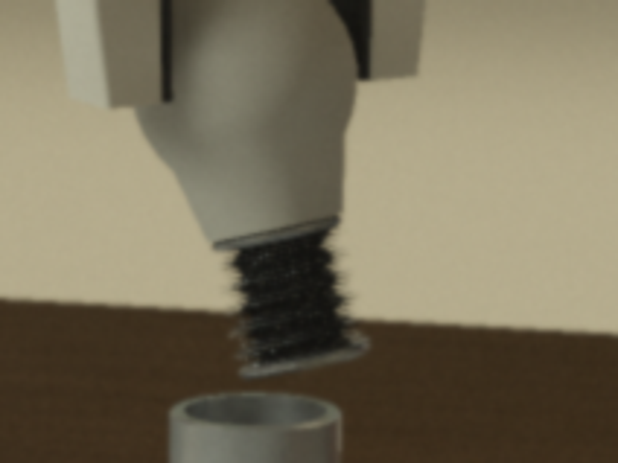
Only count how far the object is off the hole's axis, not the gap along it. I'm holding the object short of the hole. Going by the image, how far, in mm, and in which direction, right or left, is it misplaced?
6.1 mm, right
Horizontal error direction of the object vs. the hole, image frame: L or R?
R
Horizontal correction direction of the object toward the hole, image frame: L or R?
L
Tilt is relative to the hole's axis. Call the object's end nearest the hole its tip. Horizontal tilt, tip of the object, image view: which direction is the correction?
Left
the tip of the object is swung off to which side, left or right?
right
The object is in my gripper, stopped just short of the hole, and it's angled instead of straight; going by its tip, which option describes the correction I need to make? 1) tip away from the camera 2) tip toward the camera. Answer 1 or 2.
1
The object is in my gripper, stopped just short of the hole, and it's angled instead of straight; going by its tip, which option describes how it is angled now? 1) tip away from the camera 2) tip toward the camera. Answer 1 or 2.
2
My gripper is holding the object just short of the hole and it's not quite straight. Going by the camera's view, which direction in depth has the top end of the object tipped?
Away from the camera
